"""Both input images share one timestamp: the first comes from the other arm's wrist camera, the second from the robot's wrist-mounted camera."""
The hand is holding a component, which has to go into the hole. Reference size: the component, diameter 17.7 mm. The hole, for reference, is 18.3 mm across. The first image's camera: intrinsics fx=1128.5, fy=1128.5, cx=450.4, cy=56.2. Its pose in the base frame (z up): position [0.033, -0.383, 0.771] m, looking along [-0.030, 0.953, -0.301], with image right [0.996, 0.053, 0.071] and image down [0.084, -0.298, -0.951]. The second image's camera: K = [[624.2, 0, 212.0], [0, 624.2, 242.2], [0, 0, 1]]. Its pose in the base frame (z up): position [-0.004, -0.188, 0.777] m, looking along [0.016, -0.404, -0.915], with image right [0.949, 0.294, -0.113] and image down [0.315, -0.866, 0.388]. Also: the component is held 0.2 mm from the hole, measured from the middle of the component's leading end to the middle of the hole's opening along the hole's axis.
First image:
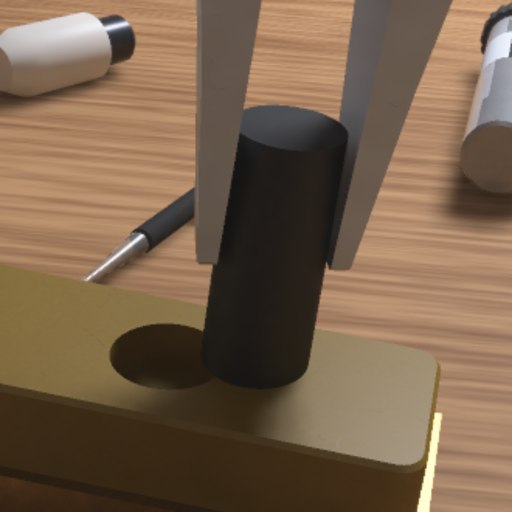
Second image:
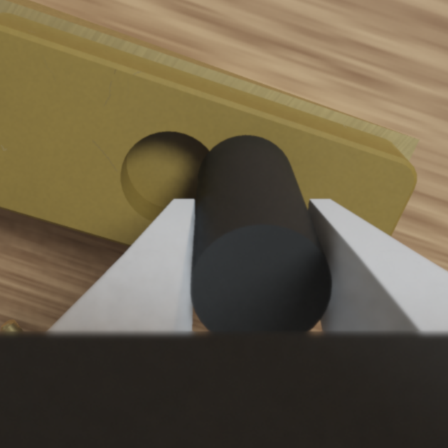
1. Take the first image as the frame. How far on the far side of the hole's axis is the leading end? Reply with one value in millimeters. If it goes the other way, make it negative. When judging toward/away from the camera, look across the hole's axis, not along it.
1
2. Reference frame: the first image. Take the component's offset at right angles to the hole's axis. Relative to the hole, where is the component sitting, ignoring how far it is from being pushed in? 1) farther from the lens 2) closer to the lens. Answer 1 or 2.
1
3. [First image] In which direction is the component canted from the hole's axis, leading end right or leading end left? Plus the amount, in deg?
0 degrees
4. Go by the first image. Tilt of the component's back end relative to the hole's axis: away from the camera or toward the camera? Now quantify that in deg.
0 degrees
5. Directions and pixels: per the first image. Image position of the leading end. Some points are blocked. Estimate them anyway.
(255, 356)
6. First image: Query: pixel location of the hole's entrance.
(168, 355)
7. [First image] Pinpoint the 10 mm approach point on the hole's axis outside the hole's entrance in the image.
(175, 301)
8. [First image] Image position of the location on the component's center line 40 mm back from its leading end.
(290, 132)
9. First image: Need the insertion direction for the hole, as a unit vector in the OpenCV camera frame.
[-0.18, 0.93, 0.30]
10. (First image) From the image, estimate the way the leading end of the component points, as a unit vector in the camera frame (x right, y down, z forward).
[-0.19, 0.94, 0.30]
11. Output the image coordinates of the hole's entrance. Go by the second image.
(170, 179)
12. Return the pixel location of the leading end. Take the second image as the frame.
(245, 182)
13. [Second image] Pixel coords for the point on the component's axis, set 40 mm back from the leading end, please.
(260, 286)
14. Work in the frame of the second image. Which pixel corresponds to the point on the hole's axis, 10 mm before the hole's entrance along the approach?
(166, 199)
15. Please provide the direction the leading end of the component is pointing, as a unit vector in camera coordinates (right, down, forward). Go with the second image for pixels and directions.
[0.00, -0.42, 0.91]
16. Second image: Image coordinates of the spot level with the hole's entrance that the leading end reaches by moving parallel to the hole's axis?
(245, 181)
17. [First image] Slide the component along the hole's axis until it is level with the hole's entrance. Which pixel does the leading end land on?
(254, 357)
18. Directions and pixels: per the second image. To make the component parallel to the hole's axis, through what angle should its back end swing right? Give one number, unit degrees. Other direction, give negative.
0
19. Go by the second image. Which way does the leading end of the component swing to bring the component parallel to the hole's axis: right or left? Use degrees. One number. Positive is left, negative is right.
0
